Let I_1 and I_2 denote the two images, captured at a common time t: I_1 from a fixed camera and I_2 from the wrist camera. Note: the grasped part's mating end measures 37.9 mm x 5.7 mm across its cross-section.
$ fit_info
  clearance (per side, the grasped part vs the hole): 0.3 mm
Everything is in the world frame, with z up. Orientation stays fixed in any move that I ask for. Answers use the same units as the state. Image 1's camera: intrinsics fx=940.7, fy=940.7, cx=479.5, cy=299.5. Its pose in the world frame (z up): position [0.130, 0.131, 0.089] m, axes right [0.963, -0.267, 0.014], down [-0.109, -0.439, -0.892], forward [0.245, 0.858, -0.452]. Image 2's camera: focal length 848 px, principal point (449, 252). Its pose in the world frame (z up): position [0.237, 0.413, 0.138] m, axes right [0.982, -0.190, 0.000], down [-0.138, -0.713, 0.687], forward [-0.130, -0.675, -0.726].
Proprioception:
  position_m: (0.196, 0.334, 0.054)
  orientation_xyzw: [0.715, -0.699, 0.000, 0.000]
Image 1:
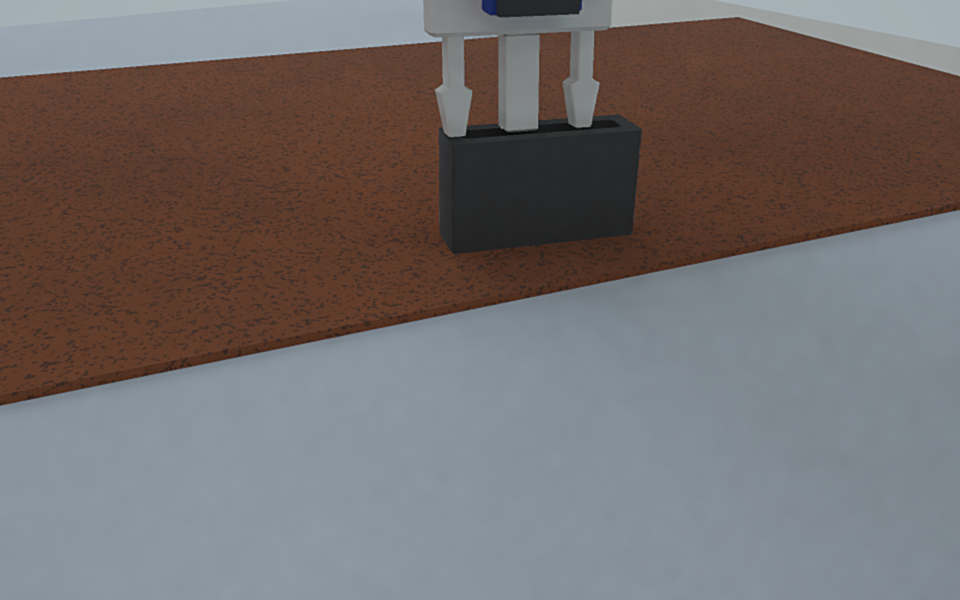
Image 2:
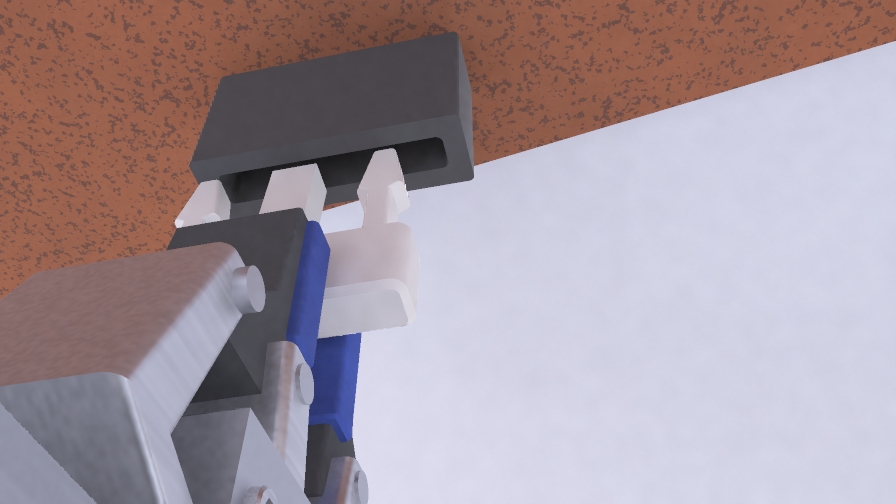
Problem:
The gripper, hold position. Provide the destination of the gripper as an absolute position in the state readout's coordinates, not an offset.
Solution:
(0.196, 0.334, 0.054)
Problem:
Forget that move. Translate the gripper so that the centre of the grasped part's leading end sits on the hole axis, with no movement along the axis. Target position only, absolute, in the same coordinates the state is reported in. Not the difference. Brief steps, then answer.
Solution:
Now at (0.196, 0.334, 0.054)
Move by (0.006, 0.000, 0.000)
x: 0.196 + 0.006 = 0.202
y: 0.334 + 0.000 = 0.334
z: 0.054 + 0.000 = 0.054
Answer: (0.202, 0.334, 0.054)
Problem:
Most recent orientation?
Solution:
[0.715, -0.699, 0.000, 0.000]
